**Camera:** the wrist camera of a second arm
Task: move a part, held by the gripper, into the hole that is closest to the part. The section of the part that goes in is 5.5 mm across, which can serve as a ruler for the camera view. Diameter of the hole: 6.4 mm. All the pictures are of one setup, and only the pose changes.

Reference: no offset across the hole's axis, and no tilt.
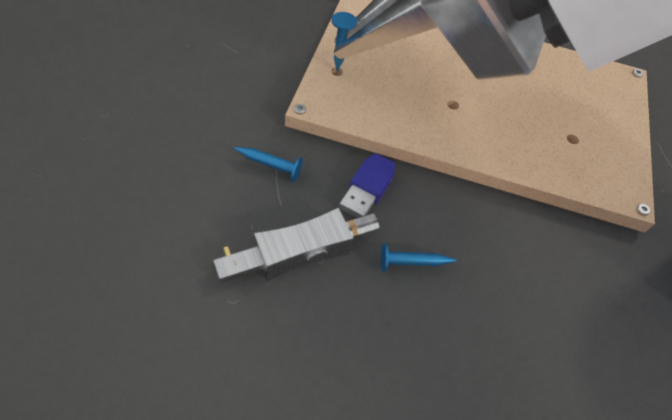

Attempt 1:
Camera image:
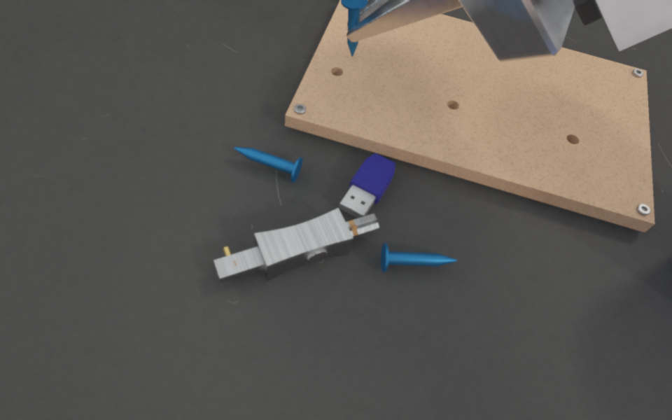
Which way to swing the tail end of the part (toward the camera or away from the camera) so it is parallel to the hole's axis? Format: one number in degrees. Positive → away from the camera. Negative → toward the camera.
-0.9

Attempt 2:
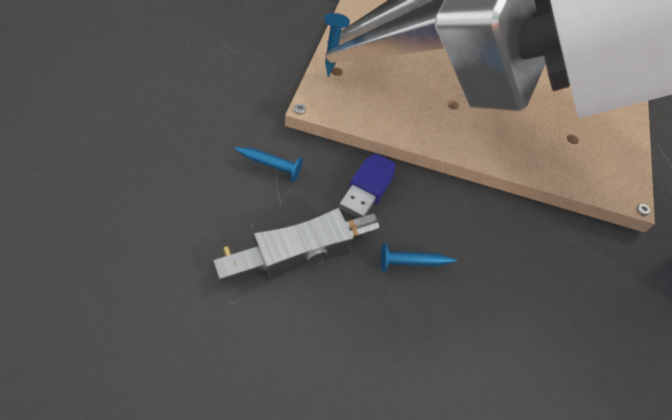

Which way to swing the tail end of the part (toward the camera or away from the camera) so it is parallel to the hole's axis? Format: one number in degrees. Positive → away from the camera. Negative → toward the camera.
-9.7

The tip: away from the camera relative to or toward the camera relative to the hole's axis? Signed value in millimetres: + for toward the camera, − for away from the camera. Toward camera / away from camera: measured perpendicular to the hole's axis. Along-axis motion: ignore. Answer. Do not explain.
5.5

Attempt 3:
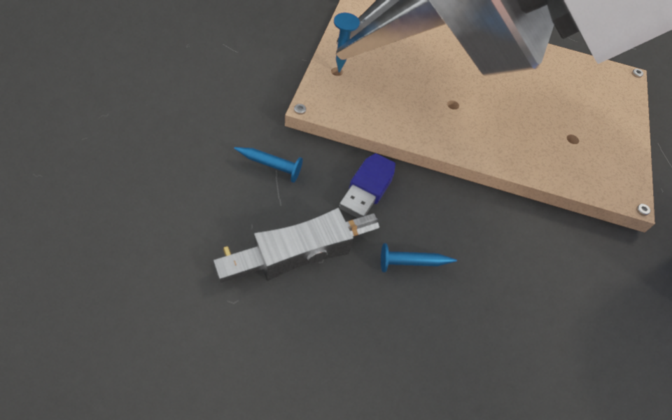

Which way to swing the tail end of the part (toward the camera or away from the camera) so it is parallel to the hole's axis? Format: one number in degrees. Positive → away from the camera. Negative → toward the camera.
0.6

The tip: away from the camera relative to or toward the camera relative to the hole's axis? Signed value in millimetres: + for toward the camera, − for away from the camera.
1.8

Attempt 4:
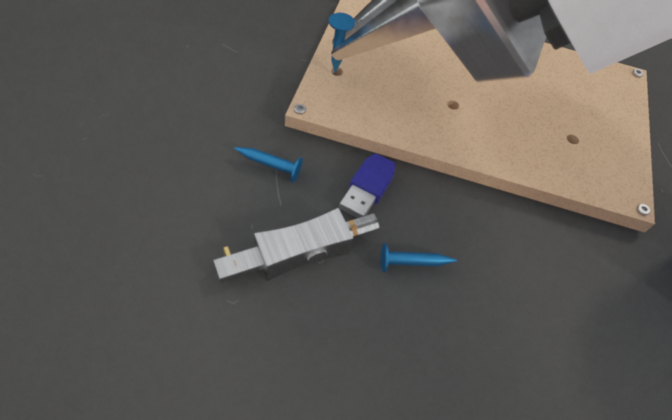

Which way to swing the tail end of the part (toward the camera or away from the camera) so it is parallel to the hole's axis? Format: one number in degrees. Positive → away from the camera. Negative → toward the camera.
0.0

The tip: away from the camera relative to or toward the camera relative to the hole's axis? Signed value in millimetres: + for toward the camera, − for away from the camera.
3.2

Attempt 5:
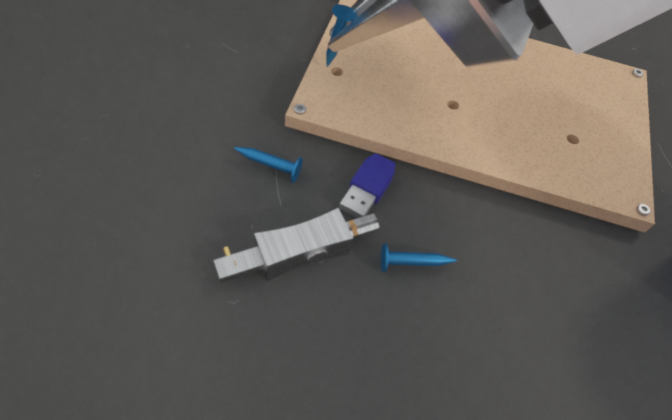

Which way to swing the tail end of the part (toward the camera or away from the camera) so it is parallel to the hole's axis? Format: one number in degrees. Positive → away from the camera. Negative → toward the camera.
-6.9
